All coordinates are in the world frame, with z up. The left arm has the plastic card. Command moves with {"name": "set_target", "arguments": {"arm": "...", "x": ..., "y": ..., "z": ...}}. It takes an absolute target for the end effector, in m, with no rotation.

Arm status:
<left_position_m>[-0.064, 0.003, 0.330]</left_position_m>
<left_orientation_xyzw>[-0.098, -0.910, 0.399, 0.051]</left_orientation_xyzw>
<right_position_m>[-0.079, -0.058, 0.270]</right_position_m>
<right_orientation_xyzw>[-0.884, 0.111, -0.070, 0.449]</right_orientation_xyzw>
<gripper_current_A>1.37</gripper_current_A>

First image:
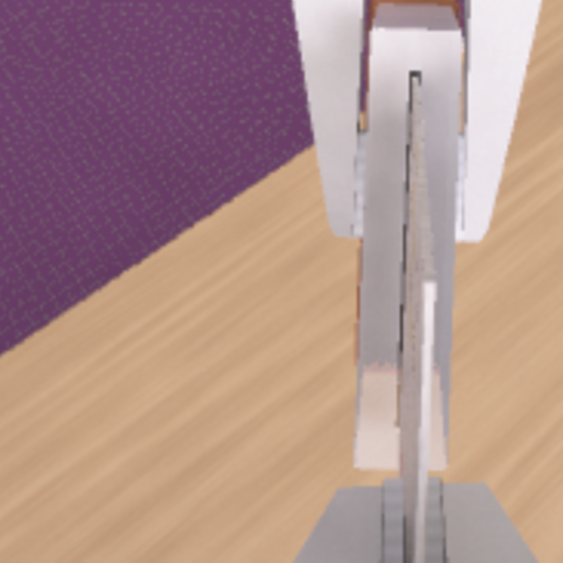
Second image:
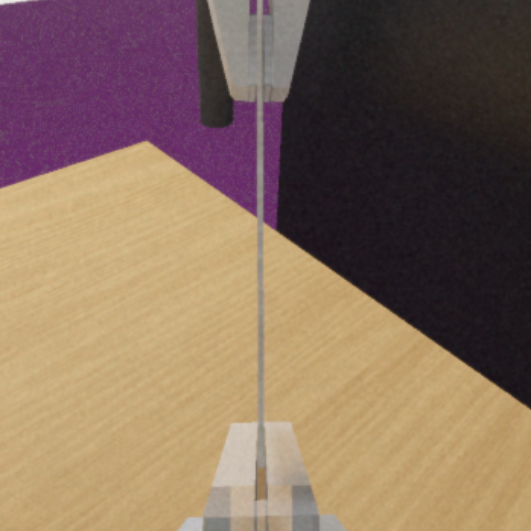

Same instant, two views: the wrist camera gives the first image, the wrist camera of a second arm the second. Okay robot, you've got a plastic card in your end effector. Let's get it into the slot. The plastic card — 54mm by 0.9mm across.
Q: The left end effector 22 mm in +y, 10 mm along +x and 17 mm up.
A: {"name": "set_target", "arguments": {"arm": "left", "x": -0.054, "y": 0.025, "z": 0.347}}
